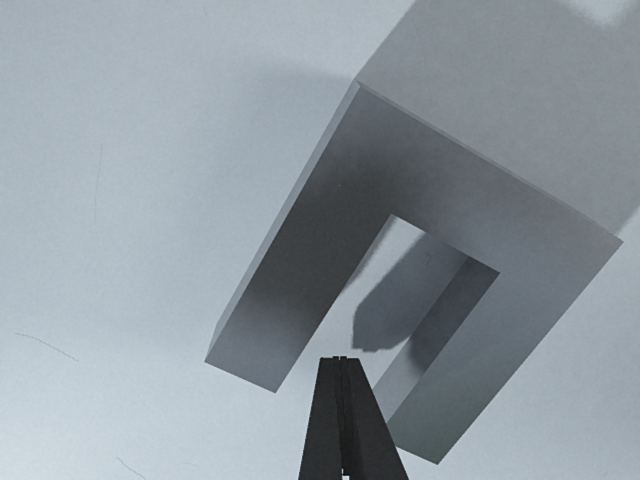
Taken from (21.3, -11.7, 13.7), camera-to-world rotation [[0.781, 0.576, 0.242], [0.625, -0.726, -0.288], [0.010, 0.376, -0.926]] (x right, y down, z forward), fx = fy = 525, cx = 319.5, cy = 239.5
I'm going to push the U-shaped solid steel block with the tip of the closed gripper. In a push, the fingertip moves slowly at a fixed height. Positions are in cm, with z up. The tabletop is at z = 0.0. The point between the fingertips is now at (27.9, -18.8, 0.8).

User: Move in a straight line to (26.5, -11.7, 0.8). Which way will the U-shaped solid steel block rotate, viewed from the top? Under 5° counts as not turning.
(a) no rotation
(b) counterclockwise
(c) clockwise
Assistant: a

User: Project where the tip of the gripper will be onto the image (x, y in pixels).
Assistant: (474, 163)

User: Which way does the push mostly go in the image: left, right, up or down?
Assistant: up

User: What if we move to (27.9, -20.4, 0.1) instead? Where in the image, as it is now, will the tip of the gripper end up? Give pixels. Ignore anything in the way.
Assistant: (305, 395)
